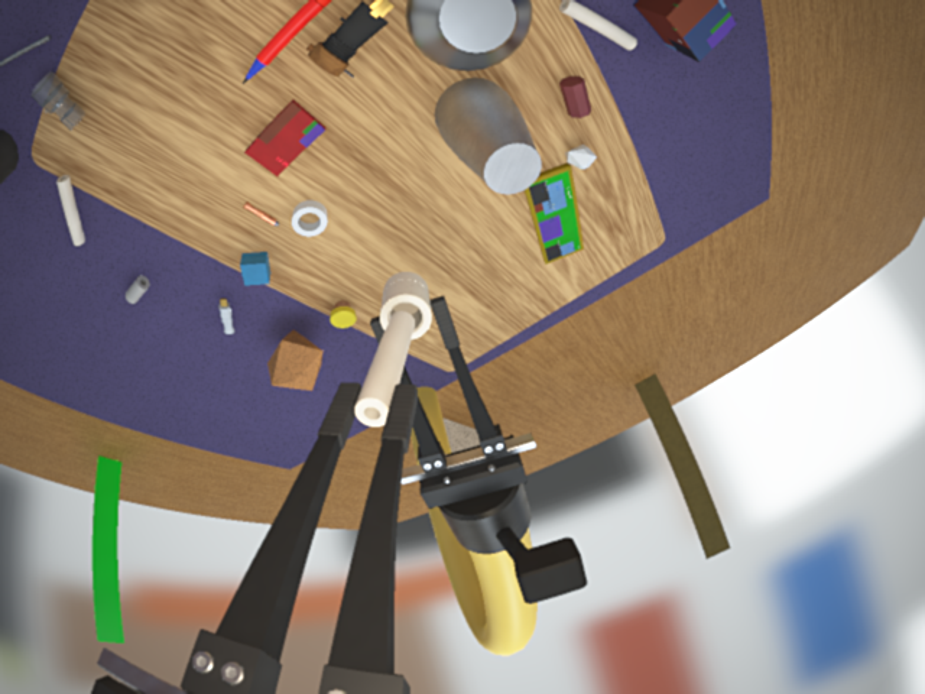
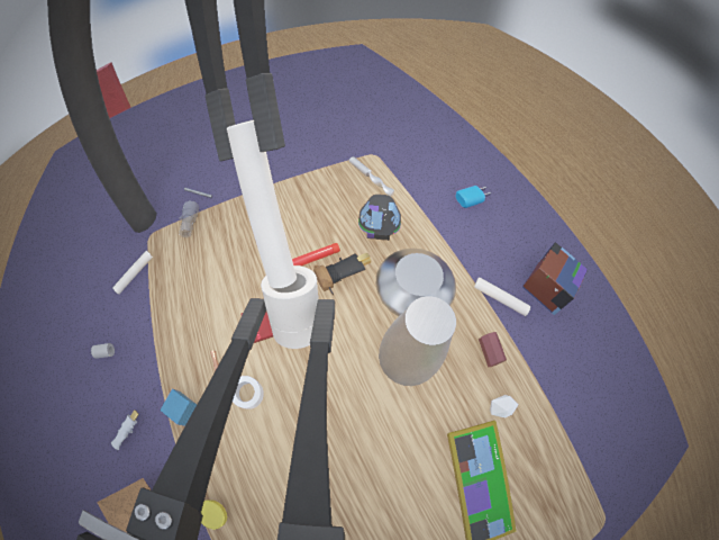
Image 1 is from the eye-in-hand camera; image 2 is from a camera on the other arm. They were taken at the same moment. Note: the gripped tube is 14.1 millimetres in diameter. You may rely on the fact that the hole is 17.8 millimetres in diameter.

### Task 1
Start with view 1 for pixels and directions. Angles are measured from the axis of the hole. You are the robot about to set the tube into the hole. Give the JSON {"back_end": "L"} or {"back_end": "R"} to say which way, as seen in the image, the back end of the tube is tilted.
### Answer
{"back_end": "L"}
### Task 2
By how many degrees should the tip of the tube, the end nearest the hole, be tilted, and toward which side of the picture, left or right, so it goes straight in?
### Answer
8° to the left
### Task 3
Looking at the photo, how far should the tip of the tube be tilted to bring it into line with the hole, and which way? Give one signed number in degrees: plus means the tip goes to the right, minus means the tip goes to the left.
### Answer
-8°
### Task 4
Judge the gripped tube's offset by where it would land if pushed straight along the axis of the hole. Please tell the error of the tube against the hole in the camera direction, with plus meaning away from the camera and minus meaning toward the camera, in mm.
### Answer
+2.2 mm
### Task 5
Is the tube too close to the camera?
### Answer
No.
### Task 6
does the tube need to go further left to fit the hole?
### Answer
no
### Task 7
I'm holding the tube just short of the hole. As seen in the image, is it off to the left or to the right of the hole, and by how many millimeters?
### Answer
To the left, 1.9 mm
